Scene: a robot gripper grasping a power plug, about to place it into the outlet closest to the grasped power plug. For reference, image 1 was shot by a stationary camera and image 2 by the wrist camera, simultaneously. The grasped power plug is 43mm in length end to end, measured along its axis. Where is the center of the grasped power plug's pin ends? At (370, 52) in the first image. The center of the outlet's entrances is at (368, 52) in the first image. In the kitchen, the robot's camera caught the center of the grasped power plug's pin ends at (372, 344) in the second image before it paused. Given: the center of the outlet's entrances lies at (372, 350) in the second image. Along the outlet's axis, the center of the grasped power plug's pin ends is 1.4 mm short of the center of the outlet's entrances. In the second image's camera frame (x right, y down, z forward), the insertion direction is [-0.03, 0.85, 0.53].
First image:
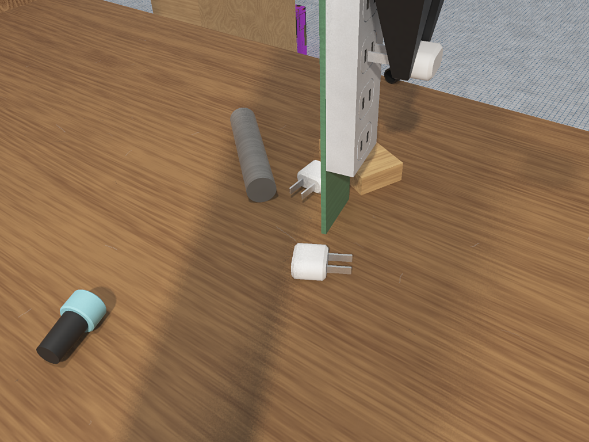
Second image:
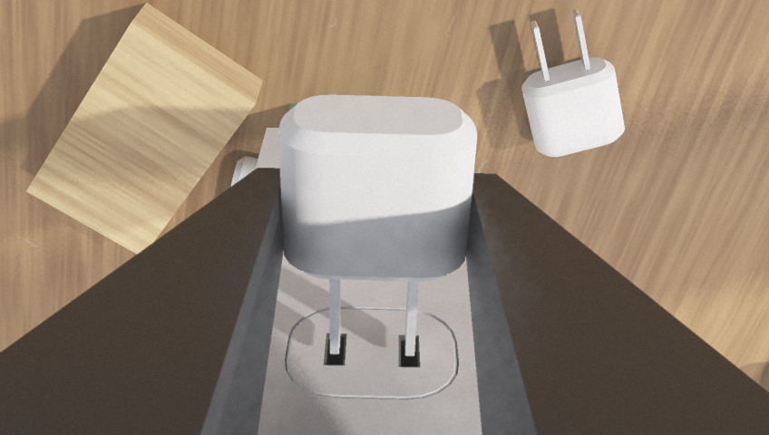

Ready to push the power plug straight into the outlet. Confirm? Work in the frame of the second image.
Yes. It's lined up and straight, so slide it straight in.
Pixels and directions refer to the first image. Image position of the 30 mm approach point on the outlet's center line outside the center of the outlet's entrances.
(414, 59)
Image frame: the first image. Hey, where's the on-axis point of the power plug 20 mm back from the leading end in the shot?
(400, 56)
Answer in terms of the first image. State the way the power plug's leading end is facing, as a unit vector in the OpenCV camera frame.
[-0.90, -0.25, 0.36]
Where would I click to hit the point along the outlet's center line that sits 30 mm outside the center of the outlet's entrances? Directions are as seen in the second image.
(376, 200)
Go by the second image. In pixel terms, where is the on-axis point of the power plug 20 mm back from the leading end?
(374, 247)
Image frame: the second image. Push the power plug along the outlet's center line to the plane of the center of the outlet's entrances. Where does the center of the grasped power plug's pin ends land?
(372, 350)
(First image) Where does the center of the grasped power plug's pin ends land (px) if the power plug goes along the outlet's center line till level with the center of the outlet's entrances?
(368, 51)
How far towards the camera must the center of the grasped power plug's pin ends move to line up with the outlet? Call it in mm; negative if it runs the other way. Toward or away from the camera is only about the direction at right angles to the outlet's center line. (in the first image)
0
